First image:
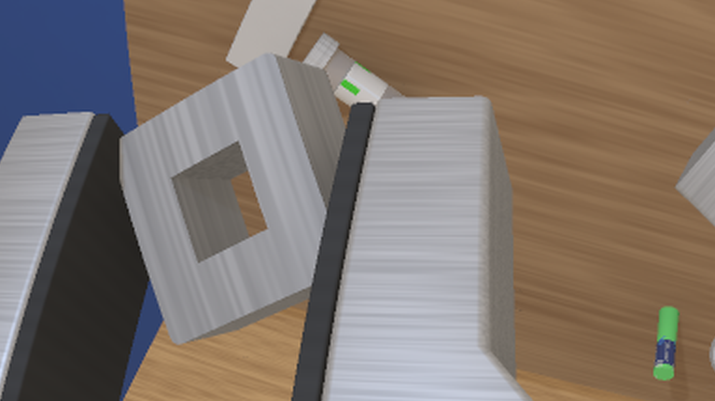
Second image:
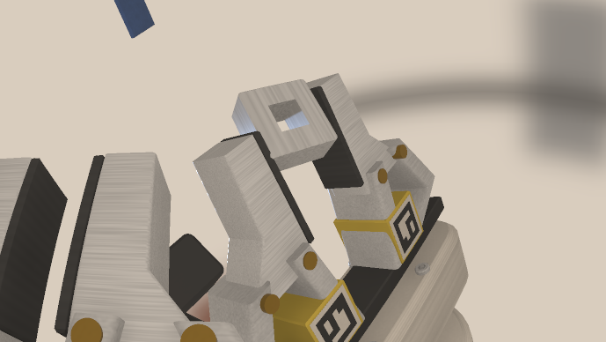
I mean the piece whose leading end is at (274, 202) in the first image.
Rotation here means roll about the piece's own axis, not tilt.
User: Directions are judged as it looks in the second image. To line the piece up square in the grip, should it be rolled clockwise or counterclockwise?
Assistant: Counterclockwise
